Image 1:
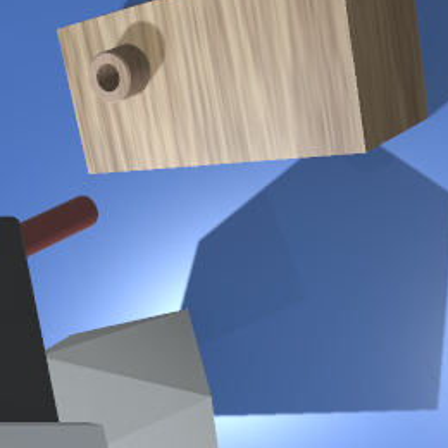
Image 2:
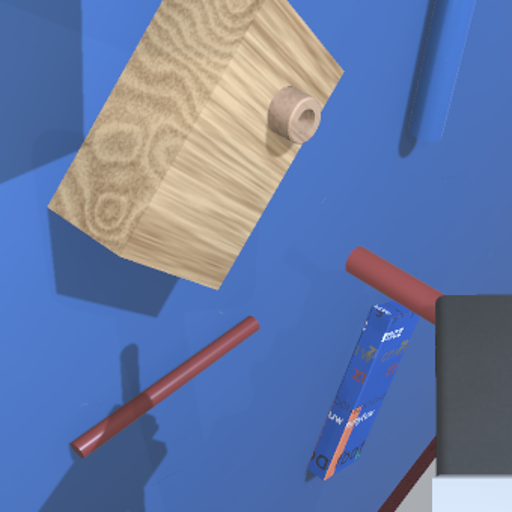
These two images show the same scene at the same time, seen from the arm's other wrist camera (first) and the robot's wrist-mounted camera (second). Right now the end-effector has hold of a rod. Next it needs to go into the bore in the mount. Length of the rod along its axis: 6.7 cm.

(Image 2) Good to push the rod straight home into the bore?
No. Shift the rod 19.4 mm toward the top of the picture and 19.3 mm away from the viewer. Then guide it straight in.
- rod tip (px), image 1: [84, 210]
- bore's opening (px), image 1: [108, 77]
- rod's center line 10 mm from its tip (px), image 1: [43, 230]
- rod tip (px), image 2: [354, 259]
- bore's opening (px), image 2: [306, 121]
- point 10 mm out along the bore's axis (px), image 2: [340, 140]
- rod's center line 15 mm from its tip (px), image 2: [419, 298]
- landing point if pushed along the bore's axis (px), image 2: [214, 175]
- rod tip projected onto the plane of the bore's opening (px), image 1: [213, 150]
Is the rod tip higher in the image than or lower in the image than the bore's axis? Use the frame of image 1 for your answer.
lower
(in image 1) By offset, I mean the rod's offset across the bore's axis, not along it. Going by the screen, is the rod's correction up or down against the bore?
The correction is up on the screen.
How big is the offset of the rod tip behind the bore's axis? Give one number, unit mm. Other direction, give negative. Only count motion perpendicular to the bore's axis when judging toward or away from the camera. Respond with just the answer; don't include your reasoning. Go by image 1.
-17.0
